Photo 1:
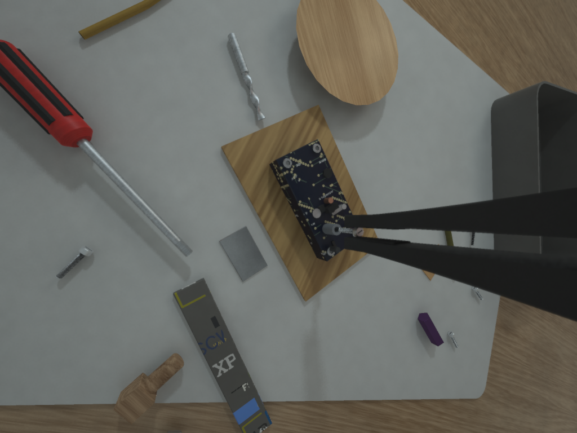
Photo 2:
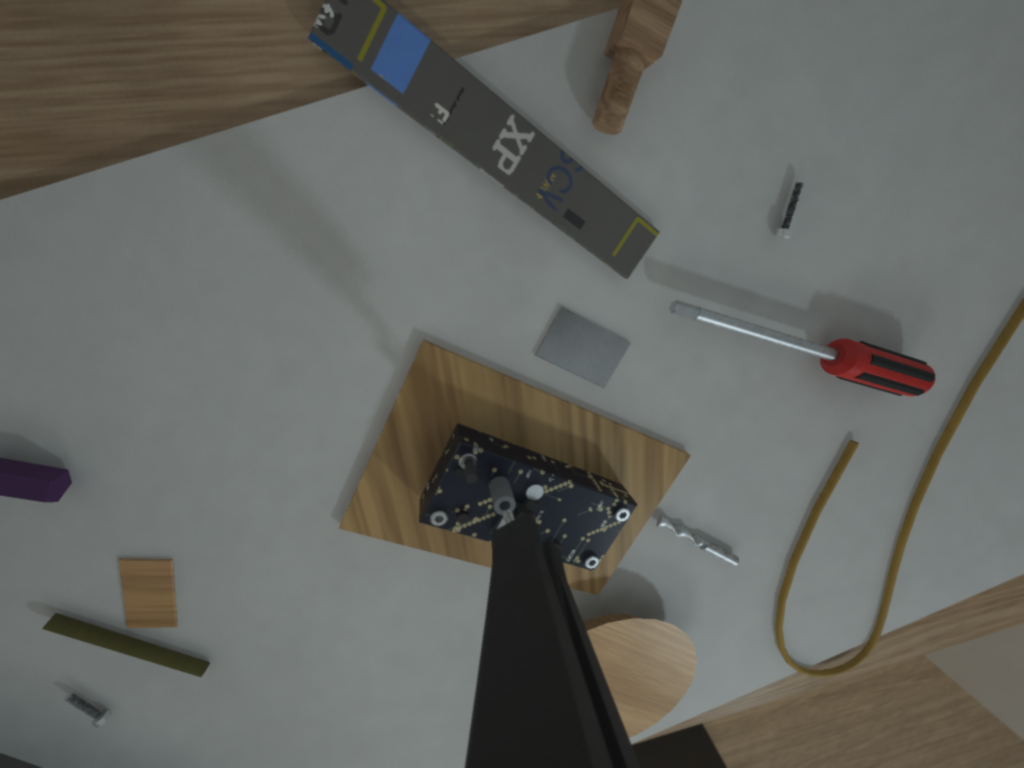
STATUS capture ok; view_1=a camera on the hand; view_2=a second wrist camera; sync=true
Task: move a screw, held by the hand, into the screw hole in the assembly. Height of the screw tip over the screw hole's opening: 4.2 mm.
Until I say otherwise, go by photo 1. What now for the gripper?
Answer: It's lined up and straight, so guide it straight in.
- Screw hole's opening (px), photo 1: (336, 229)
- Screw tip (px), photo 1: (340, 229)
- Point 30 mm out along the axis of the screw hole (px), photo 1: (368, 232)
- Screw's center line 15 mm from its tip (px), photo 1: (355, 231)
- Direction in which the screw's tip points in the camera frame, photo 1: [-0.38, 0.00, 0.93]
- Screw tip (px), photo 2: (507, 513)
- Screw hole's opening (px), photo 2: (504, 505)
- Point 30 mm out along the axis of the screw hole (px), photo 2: (523, 573)
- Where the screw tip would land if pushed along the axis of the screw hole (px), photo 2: (505, 505)
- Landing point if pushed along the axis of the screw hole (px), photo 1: (336, 229)
